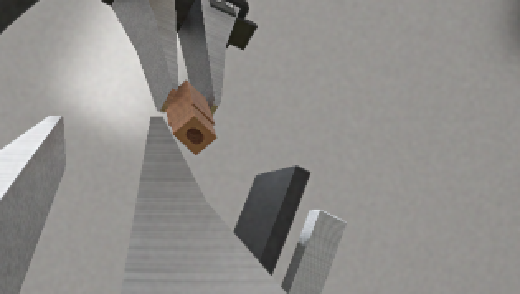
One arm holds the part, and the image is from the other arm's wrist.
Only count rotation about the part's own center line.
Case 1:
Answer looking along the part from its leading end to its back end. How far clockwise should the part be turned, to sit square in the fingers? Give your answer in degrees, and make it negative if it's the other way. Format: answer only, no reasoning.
-22.7
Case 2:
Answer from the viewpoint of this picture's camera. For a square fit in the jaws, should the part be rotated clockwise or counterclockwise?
counterclockwise
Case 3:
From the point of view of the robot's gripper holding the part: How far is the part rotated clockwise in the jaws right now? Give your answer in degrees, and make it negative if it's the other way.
-22.7
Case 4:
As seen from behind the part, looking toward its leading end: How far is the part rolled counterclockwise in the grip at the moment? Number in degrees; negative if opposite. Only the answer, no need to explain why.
22.7
